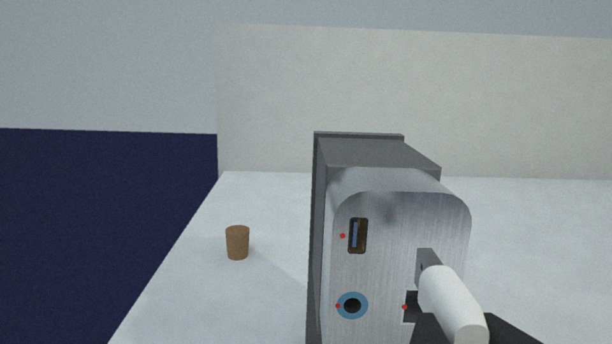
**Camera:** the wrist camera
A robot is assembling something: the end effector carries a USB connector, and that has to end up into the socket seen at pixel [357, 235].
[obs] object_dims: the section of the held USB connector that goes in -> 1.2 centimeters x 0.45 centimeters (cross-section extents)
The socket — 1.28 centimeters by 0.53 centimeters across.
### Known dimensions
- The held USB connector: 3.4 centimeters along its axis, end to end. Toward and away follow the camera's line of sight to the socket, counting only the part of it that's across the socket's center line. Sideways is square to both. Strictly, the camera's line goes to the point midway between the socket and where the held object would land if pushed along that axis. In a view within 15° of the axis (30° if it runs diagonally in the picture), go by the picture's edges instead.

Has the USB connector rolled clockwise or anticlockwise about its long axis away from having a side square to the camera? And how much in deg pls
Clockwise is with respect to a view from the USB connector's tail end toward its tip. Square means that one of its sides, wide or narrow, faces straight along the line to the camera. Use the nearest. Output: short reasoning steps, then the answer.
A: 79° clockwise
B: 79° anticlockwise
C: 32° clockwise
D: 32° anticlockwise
Across its tip, its midline runs from (415,265) to (430,265)
Square to the camera, that would run from (416,268) to (429,261)
So it's rolled about 32° clockwise
So: C

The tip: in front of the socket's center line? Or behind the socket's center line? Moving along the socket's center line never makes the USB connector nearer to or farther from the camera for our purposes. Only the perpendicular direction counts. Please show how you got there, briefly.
Tip at (422,265), socket at (357,235)
Gap along the axis ≈ 20.8 mm
Pushed straight in, it lands at (403,236)
Its miss has a component of 19.7 px away from the viewer
Scale that way ≈ 2.55 px/mm
Offset = 19.7 / 2.55 = 7.7 mm
So: Behind

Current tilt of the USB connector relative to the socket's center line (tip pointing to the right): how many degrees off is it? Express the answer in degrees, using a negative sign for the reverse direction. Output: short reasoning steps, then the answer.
Tip at (422,265)
30 mm back along its center line: (463,332)
If it were straight, that would be at (465,332)
The difference has a component of 2.4 px to the left
At about 4.5 px/mm, that's 2.4 / 4.5 = 0.5 mm
Its tail end leans asin(0.5 / 30) = 1° that way, so its tip points to the right
So: 1

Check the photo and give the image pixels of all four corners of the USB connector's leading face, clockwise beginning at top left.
(416,247), (431,247), (428,282), (413,282)
